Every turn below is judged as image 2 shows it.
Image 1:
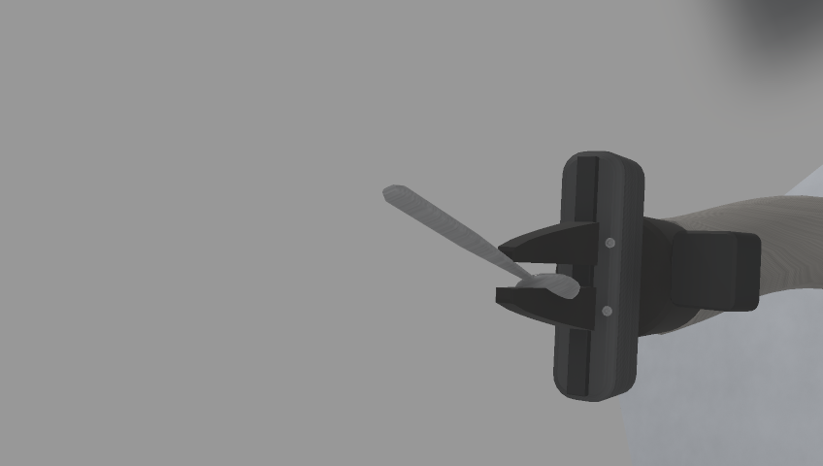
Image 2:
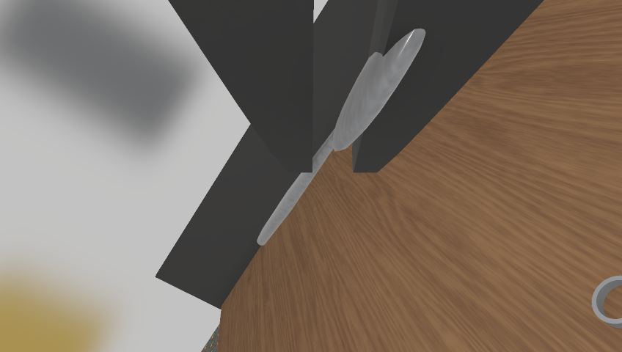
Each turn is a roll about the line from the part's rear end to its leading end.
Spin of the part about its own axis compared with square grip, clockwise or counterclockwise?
clockwise
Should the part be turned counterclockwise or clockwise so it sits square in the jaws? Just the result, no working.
counterclockwise
